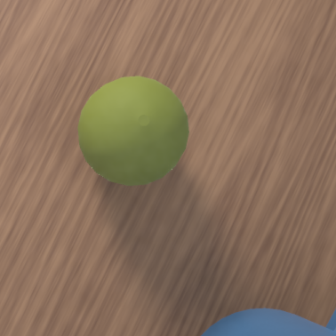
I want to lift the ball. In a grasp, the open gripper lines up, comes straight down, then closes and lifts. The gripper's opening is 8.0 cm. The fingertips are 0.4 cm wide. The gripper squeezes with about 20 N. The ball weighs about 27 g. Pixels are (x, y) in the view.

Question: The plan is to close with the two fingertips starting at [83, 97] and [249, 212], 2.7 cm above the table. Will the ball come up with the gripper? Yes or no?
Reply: Yes
